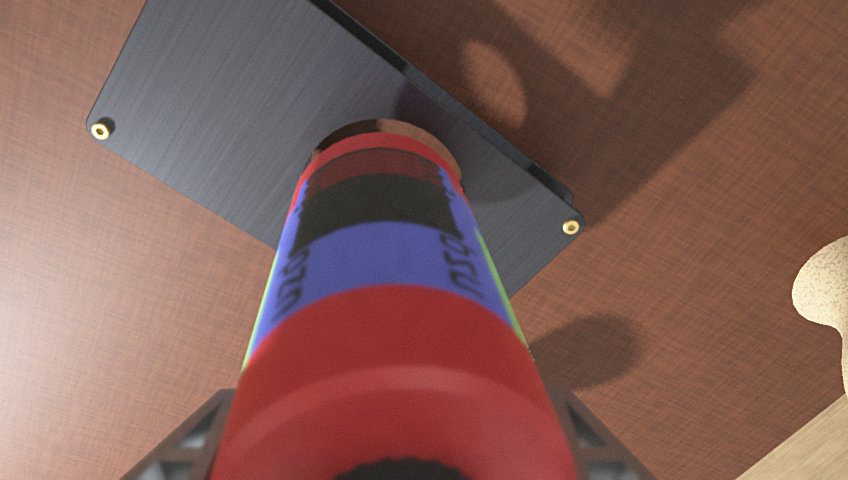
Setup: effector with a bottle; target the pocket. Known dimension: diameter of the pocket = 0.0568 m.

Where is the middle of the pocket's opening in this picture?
(382, 197)

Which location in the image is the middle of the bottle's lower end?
(379, 214)

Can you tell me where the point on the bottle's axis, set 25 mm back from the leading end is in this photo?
(381, 249)

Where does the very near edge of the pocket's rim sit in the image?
(393, 119)

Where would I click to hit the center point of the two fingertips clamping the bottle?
(395, 401)

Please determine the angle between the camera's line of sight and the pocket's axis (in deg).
27

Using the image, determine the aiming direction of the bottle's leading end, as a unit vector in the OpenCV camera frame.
[-0.09, -0.44, 0.89]

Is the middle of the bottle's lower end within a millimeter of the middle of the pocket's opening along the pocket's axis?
no

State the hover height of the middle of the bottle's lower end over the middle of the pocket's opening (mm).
15.0

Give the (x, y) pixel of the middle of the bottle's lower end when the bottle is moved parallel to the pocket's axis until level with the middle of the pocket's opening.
(382, 193)

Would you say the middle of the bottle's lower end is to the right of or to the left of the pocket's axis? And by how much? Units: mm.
0.3 mm left

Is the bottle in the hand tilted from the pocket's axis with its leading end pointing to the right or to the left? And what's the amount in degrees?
4 deg left

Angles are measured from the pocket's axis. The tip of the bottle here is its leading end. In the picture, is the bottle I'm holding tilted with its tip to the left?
Yes

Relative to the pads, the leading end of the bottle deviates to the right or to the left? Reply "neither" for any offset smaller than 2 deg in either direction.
left

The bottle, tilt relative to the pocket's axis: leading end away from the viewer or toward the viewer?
away

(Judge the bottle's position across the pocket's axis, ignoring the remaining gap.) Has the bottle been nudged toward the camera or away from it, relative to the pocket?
Toward it

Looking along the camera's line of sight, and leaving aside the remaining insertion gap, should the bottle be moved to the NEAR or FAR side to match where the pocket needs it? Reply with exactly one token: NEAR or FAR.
FAR

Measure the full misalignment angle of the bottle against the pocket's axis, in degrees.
7
